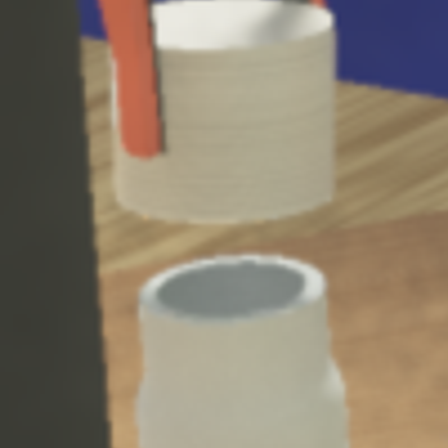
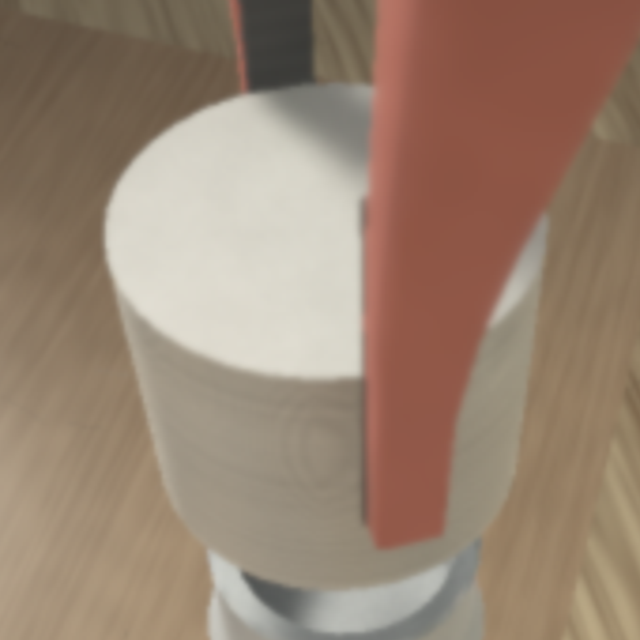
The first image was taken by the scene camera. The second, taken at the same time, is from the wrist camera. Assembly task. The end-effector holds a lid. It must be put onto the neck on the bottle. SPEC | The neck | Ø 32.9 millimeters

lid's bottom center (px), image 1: (225, 194)
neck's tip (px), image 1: (230, 287)
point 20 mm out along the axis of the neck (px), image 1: (221, 179)
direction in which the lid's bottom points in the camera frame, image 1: [0.05, 0.94, 0.35]
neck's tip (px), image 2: (345, 533)
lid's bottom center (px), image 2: (340, 444)
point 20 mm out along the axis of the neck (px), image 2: (342, 433)
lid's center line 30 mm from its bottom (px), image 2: (327, 218)
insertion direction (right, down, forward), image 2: [-0.03, 0.48, 0.88]
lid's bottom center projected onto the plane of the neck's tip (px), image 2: (342, 529)
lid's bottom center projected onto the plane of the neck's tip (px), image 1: (232, 286)

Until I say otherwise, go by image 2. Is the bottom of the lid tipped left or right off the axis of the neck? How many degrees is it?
right, 1°

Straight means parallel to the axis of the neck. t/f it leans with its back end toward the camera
false

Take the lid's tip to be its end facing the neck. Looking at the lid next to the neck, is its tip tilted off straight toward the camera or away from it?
Its tip is tilted off toward the camera.
